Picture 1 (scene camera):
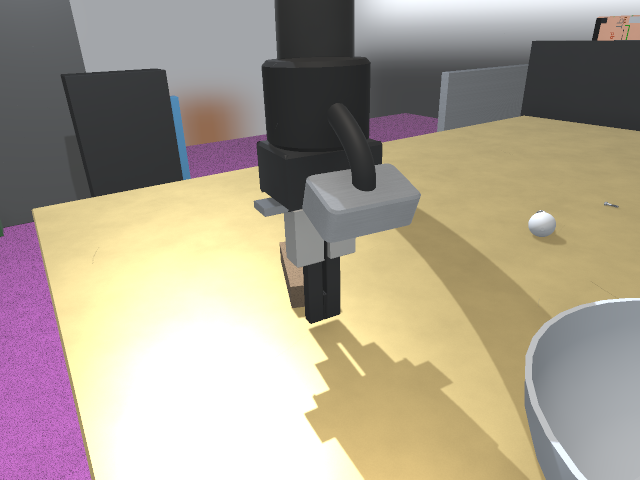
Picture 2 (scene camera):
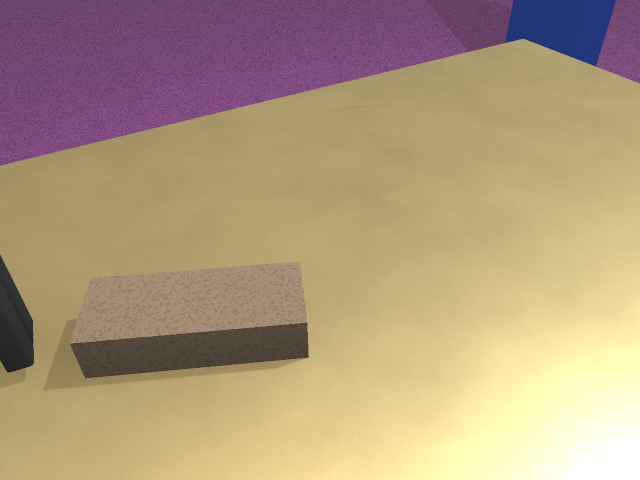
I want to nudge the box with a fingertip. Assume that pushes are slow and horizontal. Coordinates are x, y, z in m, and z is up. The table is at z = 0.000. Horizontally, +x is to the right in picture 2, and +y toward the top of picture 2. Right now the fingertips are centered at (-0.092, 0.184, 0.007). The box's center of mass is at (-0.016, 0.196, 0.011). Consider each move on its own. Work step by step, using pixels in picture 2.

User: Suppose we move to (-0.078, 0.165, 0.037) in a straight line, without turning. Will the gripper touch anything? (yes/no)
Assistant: Path of the gripper's tip: (20, 345) to (7, 332)
Height above the table: 0.007 m to 0.037 m
Nothing is in the way.
Answer: no

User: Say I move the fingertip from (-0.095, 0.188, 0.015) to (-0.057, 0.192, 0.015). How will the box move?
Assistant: Center of mass: (197, 317)
Path: (10, 326) to (101, 318)
The line of the push goes through the center of mass.
That leaves almost no lever to turn it.
Answer: It slides along with almost no turn.
